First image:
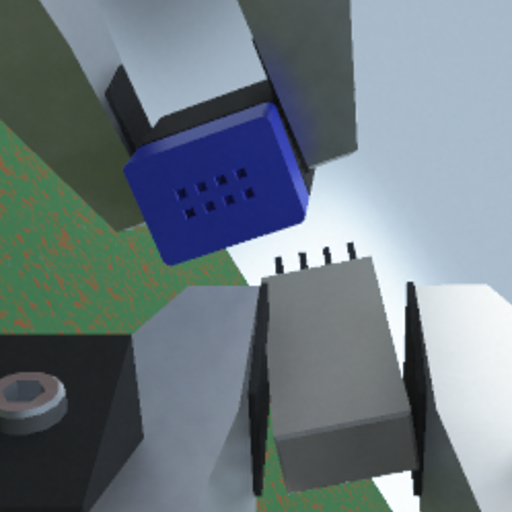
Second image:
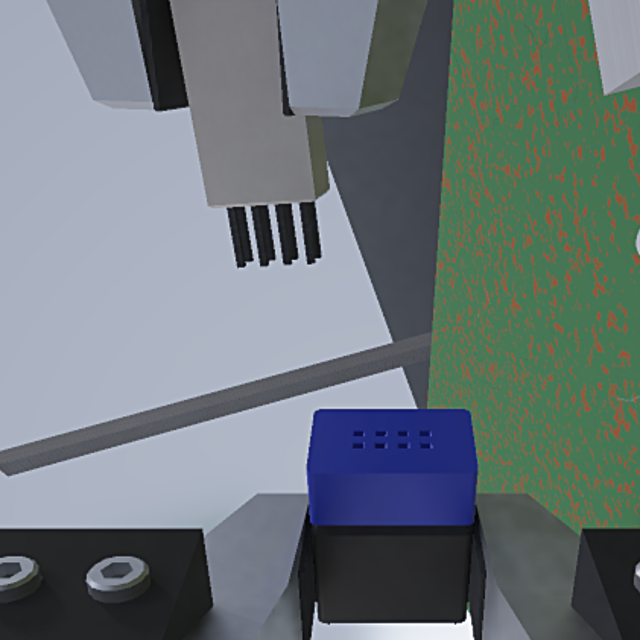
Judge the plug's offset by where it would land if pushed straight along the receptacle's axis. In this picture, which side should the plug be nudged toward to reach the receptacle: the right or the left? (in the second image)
It should be nudged toward the right.
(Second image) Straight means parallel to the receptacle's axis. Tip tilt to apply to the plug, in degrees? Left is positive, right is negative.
+4°
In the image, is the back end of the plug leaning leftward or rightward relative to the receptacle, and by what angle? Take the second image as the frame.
Leftward, 4°
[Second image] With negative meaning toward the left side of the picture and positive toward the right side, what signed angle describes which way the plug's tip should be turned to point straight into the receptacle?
-4°
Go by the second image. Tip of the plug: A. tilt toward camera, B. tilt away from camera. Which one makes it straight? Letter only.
B
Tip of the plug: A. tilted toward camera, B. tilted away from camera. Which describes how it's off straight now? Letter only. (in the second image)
A
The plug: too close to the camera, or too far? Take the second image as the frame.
Too far
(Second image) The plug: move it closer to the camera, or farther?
Closer
